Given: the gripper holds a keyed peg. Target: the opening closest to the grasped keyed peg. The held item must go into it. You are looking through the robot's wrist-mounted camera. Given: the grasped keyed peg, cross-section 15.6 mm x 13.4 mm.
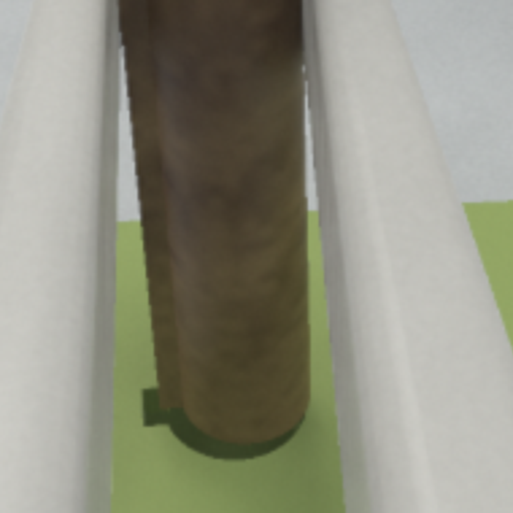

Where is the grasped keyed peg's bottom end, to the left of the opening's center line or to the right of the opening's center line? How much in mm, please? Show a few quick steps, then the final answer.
Leading end at (246, 391), opening at (234, 402)
Gap along the axis ≈ 2.4 mm
Pushed straight in, it lands at (246, 406)
Its miss has a component of 11.5 px to the right
Scale that way ≈ 9.63 px/mm
Offset = 11.5 / 9.63 = 1.2 mm
=> 1.2 mm right
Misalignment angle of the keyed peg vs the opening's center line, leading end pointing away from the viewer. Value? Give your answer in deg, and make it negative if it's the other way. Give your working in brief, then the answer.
Leading end at (246, 391)
30 mm back along its center line: (233, 178)
If it were straight, that would be at (240, 176)
The difference has a component of 2.1 px toward the viewer
At about 7.39 px/mm, that's 2.1 / 7.39 = 0.3 mm
Its top leans asin(0.3 / 30) = 1° that way, so its leading end points away from the viewer
=> 1
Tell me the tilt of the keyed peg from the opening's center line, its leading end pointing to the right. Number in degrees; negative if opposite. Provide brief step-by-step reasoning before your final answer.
Leading end at (246, 391)
30 mm back along its center line: (233, 178)
If it were straight, that would be at (240, 176)
The difference has a component of 6.6 px to the left
At about 10.84 px/mm, that's 6.6 / 10.84 = 0.6 mm
Its top leans asin(0.6 / 30) = 1° that way, so its leading end points to the right
=> 1
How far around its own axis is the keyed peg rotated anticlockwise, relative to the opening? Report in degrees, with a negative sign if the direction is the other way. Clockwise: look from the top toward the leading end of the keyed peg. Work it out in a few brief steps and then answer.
Across its leading end, its midline runs from (170, 394) to (321, 387)
Matched to the opening, that would run from (170, 396) to (321, 385)
So it's rolled about 1° clockwise
=> -1
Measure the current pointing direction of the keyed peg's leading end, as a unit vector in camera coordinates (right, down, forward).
[0.05, 0.79, 0.62]
